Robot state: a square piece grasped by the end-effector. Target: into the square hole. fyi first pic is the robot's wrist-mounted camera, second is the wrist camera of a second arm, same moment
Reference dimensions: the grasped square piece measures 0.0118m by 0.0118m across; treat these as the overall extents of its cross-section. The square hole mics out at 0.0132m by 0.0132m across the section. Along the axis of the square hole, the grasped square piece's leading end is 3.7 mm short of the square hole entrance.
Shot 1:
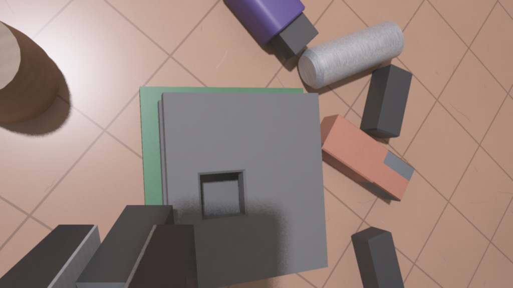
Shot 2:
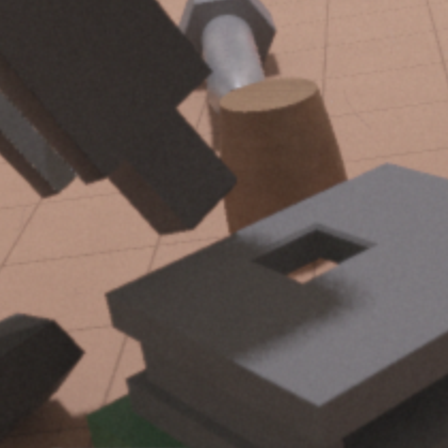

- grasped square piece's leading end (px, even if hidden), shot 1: (152, 222)
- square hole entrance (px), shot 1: (223, 195)
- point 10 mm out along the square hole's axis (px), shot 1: (232, 199)
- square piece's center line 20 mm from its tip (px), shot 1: (127, 275)
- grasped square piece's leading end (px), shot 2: (200, 210)
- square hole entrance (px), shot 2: (309, 251)
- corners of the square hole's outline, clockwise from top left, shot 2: (248, 257), (315, 225), (371, 244), (303, 279)
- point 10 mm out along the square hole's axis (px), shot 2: (299, 189)
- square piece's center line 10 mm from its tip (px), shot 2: (159, 164)
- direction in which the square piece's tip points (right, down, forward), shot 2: [0.63, 0.74, 0.24]
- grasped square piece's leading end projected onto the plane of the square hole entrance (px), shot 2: (205, 232)
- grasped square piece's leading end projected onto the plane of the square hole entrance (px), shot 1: (152, 220)
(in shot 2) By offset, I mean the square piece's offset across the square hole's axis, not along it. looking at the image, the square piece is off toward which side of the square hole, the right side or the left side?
the left side
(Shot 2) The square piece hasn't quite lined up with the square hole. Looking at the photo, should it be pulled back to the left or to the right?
It should be pulled back to the right.
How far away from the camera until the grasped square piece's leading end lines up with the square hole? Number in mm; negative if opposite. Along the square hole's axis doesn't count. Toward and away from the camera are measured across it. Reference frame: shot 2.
-14.6
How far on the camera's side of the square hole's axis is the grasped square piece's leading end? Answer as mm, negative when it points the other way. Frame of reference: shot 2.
-14.6
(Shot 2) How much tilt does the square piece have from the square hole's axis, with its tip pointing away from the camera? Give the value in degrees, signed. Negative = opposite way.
-5
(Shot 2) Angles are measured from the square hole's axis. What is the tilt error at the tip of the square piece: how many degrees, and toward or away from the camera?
5° toward the camera
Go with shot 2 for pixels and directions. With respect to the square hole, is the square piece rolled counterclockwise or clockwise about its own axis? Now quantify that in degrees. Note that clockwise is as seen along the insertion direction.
counterclockwise, 1°
